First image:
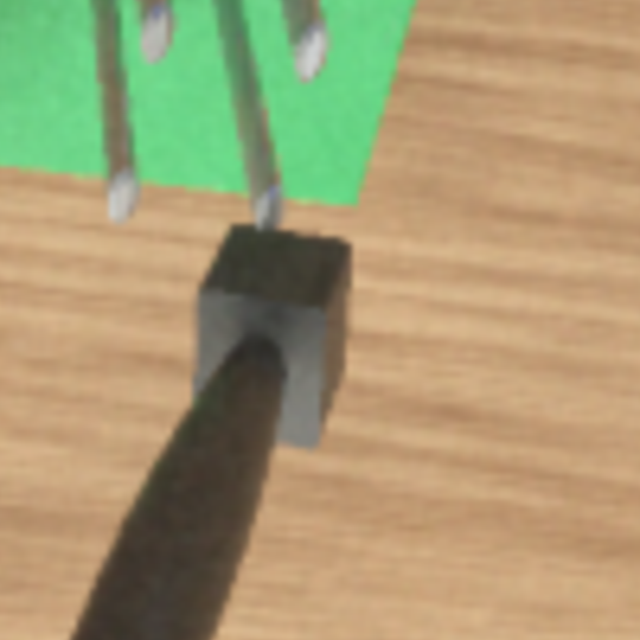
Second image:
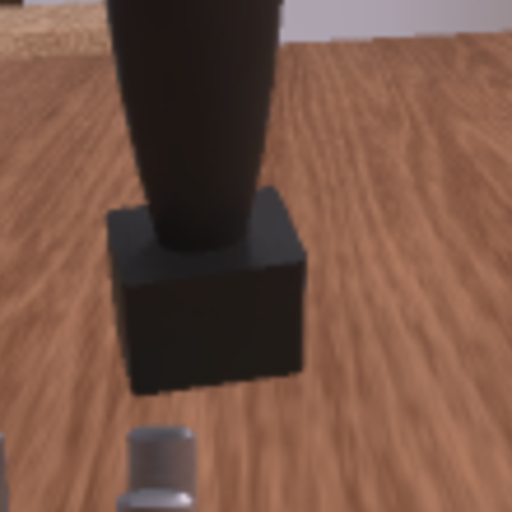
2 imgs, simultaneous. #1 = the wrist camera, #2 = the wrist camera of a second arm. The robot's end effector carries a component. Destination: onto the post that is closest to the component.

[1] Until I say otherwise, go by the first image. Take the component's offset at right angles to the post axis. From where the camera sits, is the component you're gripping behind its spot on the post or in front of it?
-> Behind
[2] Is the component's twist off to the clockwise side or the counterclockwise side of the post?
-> counterclockwise
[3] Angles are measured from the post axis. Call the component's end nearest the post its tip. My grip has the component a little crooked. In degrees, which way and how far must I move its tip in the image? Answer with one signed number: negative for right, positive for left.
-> 19°
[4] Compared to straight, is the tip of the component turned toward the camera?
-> No
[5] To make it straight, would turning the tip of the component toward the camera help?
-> Yes
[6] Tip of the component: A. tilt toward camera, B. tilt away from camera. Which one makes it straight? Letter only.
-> A
